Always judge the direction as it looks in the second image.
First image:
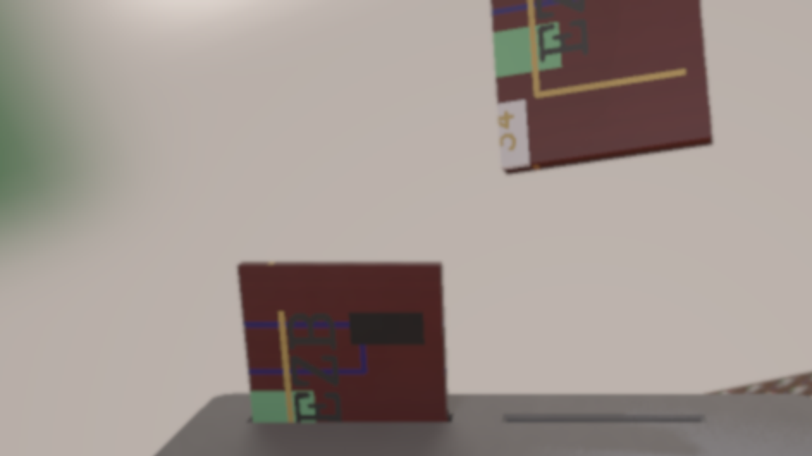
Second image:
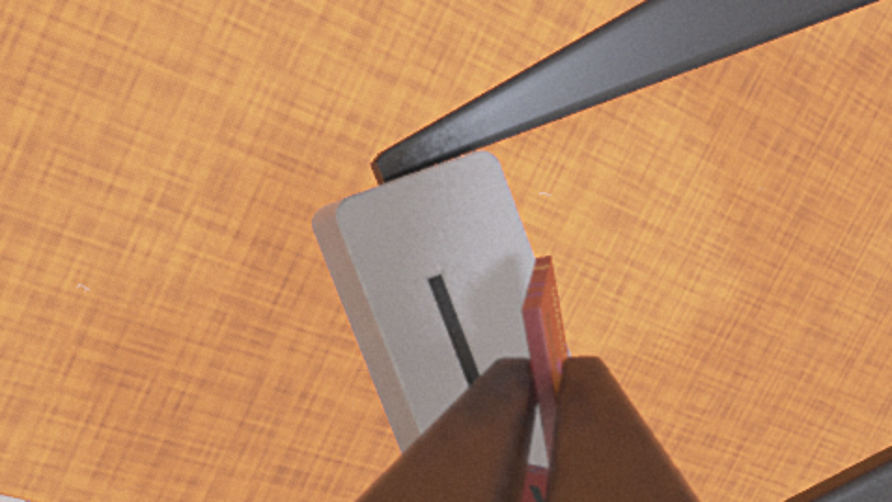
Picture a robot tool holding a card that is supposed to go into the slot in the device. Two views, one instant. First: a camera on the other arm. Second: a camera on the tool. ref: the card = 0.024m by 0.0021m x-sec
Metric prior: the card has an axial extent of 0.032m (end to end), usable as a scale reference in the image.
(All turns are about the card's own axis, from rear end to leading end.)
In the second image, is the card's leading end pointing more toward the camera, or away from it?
away
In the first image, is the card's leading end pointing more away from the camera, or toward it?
toward
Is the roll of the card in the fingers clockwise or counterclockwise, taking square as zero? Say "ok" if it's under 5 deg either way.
counterclockwise
